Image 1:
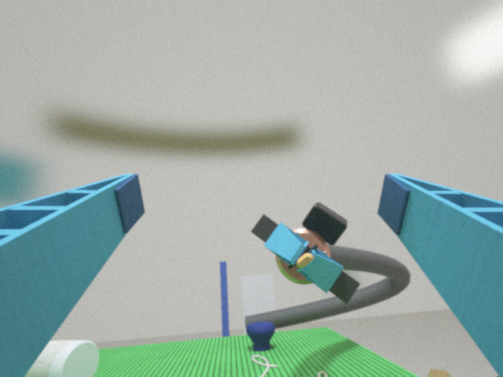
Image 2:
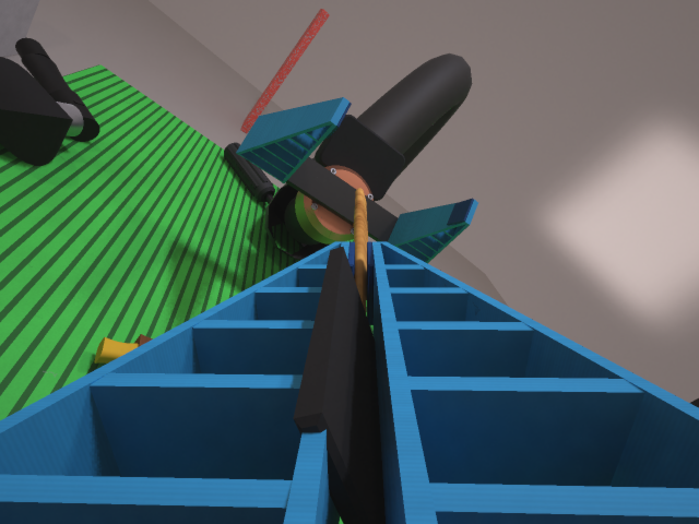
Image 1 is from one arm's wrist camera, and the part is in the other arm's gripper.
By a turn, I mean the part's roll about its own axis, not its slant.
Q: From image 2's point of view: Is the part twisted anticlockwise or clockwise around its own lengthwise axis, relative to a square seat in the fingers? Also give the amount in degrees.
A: Anticlockwise, 17°
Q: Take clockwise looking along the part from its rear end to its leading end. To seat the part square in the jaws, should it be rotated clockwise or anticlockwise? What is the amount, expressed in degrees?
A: Clockwise, 17°
